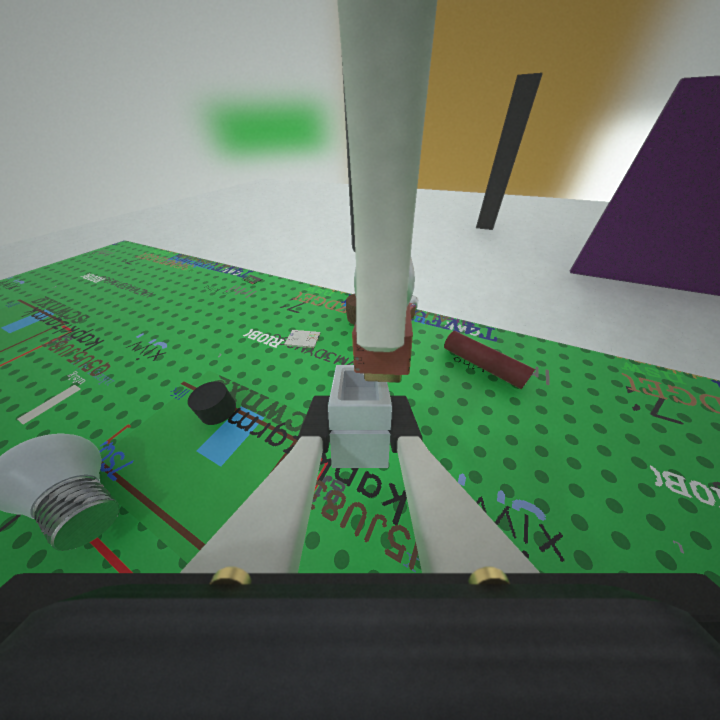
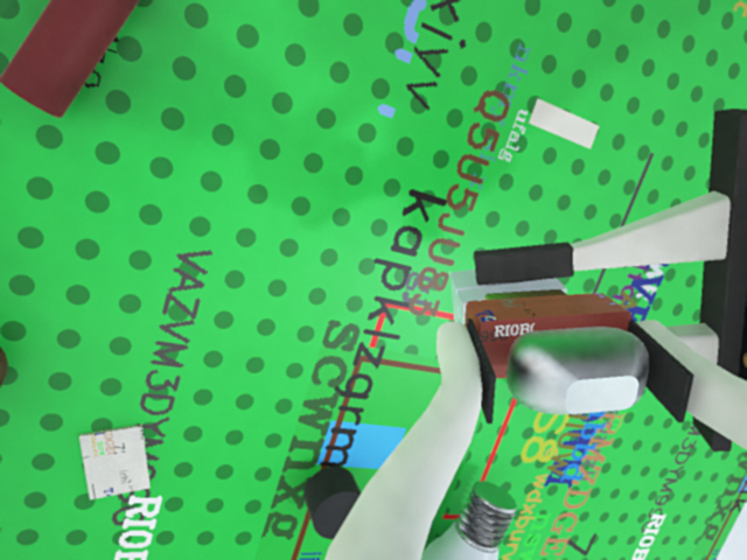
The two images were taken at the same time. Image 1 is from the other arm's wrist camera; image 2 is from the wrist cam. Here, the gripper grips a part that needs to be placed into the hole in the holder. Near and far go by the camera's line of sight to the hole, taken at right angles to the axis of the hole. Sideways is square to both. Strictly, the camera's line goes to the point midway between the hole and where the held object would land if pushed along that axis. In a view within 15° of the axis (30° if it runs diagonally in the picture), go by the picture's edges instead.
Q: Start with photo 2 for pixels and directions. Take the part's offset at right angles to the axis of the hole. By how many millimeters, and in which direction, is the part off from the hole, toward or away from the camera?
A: 8 mm toward the camera
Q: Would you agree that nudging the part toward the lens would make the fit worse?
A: Yes
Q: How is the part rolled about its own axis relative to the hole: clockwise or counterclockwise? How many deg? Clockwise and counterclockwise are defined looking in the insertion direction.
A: Clockwise, 7 deg
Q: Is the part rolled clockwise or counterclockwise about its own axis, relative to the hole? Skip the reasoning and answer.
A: Clockwise
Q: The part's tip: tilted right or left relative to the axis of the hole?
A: Left
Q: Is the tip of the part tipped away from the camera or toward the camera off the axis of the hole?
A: Toward
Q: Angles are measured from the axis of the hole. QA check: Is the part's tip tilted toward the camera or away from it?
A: The tip is tilted 5° toward the camera.
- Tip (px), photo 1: (384, 364)
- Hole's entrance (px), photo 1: (359, 381)
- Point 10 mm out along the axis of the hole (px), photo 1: (359, 358)
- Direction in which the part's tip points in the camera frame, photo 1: [0.04, 0.85, 0.53]
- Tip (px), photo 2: (520, 310)
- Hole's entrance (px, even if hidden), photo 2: (515, 327)
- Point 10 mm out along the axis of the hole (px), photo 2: (524, 342)
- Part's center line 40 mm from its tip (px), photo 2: (592, 385)
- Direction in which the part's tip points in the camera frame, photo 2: [-0.13, -0.35, 0.93]
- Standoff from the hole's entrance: 0.007 m
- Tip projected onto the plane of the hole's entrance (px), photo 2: (514, 300)
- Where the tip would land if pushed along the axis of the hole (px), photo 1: (383, 381)
